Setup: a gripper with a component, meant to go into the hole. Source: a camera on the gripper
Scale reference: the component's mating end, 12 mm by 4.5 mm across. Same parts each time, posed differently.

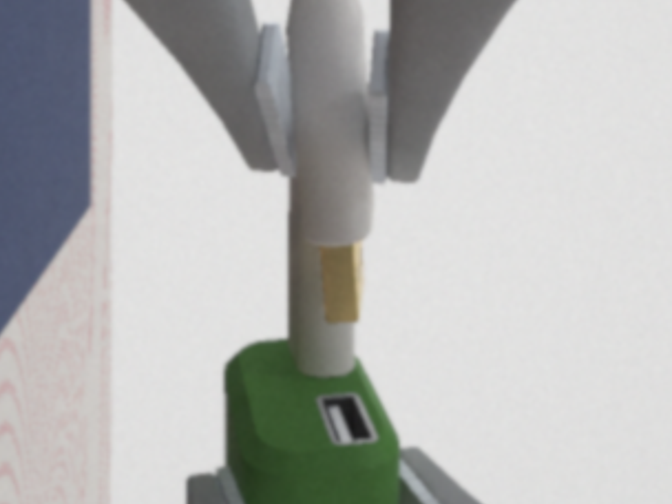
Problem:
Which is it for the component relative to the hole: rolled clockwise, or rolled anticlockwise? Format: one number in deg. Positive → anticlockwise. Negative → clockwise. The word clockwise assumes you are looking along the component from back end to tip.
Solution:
-16
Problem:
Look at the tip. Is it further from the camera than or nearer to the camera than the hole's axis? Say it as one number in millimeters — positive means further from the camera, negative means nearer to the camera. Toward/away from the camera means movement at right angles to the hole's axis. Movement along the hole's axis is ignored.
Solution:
1.5
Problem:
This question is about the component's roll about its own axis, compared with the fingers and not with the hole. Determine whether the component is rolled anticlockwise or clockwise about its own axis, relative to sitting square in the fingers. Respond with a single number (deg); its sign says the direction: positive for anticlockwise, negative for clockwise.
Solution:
0
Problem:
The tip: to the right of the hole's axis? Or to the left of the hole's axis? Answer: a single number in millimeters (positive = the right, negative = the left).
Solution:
-0.3
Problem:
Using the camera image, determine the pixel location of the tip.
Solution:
(345, 302)

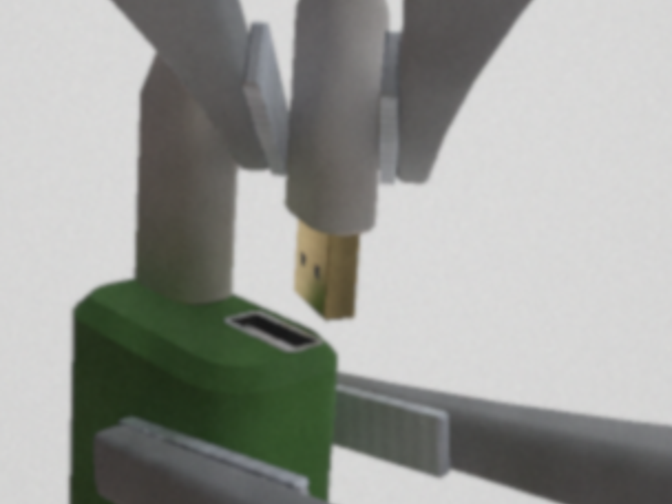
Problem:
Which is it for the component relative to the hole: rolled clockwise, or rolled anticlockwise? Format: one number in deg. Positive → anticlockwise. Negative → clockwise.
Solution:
-22
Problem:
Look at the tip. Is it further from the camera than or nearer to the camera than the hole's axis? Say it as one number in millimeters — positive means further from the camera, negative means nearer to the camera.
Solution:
6.0
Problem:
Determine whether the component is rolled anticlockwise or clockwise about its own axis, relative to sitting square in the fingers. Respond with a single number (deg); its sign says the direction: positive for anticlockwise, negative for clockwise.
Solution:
27
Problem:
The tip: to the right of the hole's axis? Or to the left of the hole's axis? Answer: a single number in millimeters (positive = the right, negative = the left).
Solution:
6.4
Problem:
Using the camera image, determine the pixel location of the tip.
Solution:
(323, 305)

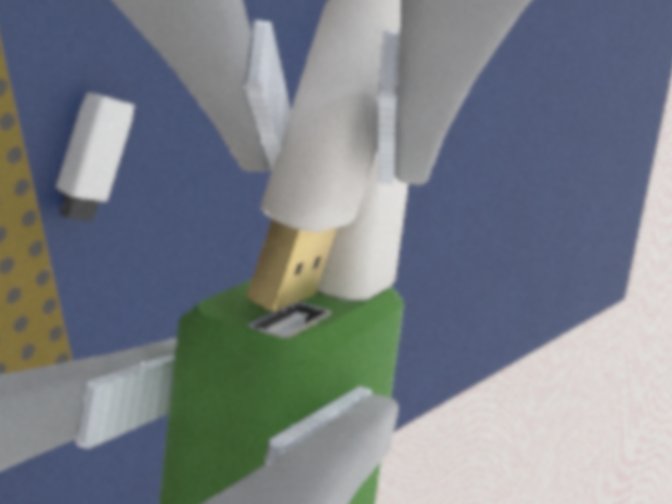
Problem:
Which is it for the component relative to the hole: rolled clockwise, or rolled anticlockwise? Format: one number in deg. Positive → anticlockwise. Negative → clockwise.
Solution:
0
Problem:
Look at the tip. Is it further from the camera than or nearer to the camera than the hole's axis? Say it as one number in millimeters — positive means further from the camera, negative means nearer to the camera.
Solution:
1.0
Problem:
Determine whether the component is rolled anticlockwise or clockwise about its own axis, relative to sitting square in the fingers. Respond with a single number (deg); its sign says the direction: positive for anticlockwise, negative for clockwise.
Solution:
-22
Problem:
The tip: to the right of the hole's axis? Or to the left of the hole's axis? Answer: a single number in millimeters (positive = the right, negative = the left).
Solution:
-1.7
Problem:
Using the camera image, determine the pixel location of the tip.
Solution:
(281, 297)

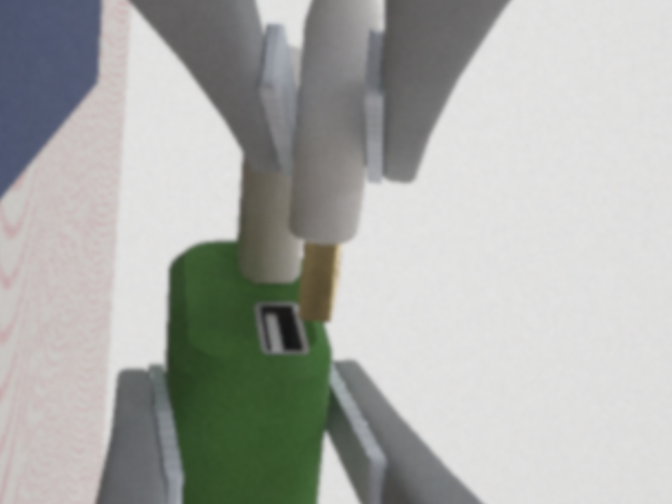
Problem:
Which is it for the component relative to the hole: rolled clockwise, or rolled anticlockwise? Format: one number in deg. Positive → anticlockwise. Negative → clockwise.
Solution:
-15
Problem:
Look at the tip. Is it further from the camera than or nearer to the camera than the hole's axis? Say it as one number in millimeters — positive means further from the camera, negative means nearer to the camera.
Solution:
0.8
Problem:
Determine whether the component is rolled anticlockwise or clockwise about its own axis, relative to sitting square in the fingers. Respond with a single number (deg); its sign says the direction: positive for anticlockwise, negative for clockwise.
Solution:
0
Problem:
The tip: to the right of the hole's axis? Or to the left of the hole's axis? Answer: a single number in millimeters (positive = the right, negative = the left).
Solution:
4.9
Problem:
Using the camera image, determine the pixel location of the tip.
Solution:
(318, 301)

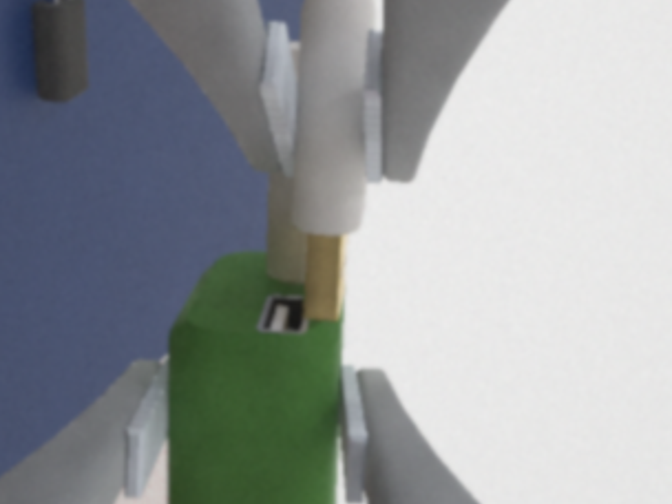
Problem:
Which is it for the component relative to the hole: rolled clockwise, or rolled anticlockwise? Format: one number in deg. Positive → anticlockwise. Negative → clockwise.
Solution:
-2
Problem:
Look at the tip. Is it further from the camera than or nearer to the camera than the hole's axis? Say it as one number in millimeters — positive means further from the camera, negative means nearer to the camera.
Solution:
3.1
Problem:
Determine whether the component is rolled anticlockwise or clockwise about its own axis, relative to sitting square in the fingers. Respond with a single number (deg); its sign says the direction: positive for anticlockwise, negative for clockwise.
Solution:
0
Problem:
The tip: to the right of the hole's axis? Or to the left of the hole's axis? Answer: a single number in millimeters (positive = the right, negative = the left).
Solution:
5.1
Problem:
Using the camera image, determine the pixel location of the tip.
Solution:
(324, 305)

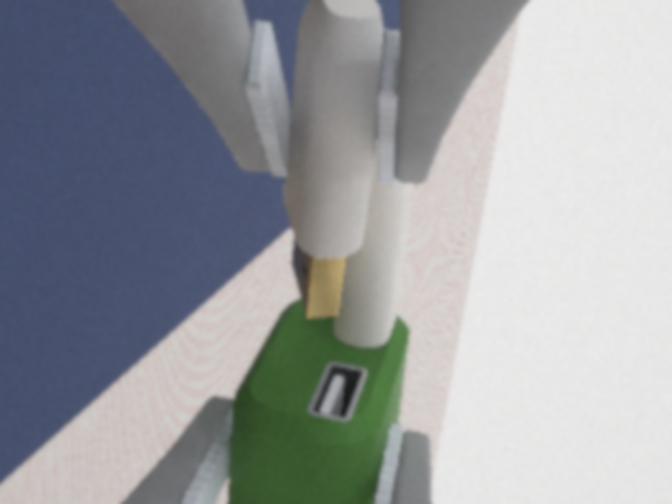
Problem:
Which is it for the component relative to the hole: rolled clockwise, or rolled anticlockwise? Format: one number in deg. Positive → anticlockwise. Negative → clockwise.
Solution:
27
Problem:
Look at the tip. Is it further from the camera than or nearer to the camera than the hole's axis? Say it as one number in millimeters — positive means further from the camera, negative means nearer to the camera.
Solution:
1.1
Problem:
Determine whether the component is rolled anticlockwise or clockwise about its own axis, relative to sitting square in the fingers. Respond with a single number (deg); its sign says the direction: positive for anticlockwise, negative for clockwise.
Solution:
18
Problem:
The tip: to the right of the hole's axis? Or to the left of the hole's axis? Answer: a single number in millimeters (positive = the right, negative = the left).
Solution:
-4.9
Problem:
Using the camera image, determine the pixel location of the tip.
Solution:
(313, 289)
